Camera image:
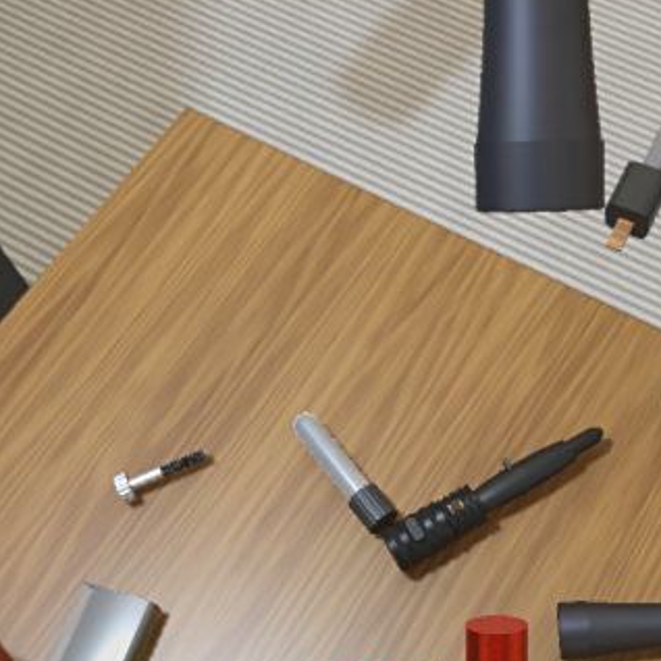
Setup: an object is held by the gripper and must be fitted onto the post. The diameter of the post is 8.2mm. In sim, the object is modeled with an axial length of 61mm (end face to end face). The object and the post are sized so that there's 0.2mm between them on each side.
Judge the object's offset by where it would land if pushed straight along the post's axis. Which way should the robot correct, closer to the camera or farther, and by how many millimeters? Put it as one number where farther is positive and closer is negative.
-2.4 mm
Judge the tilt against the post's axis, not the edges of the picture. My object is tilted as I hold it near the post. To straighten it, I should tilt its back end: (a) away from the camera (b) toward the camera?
a
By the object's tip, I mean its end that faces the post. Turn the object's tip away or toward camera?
toward
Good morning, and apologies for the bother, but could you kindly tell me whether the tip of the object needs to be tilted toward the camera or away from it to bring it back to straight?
Toward
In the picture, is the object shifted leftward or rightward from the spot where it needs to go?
It's shifted rightward.
